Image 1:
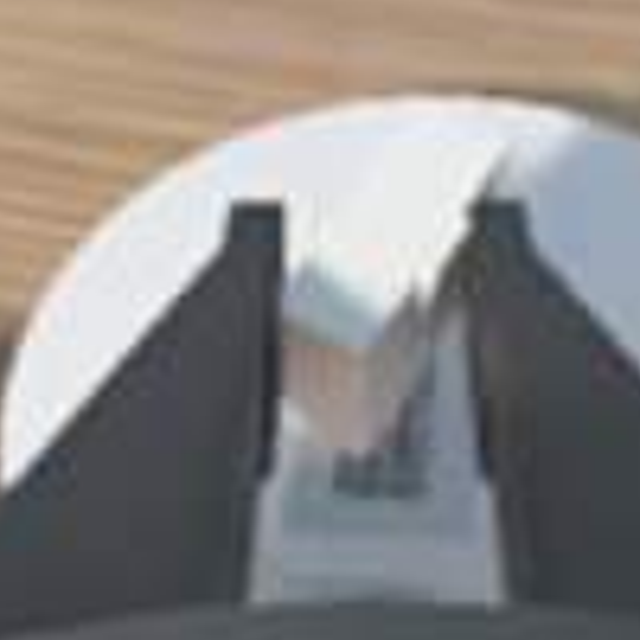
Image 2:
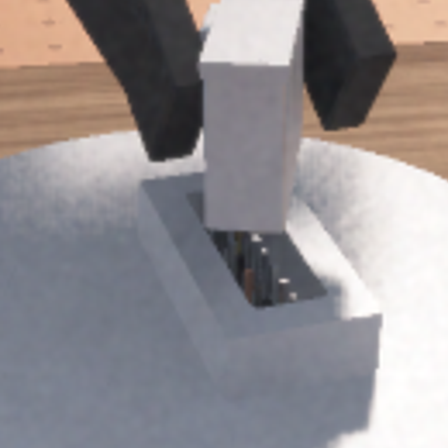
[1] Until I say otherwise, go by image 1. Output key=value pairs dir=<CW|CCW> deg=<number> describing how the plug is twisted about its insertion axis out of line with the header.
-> dir=CW deg=26
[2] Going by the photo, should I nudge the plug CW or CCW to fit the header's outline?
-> Nudge it 26° CCW.
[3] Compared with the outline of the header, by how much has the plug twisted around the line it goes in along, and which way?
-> Clockwise, 26°.
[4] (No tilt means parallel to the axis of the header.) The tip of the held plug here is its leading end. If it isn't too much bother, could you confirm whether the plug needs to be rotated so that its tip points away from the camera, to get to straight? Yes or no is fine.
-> No
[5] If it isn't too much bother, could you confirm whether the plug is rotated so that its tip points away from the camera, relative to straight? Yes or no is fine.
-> Yes
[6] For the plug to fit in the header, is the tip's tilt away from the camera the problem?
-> Yes
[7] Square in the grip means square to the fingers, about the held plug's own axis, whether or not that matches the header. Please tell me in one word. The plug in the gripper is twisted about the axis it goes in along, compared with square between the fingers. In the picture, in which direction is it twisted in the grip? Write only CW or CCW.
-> CW
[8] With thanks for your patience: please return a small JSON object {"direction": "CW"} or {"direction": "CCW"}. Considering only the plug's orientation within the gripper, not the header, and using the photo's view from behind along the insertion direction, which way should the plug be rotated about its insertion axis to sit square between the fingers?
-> {"direction": "CCW"}
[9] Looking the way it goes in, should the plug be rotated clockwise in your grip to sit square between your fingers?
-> No
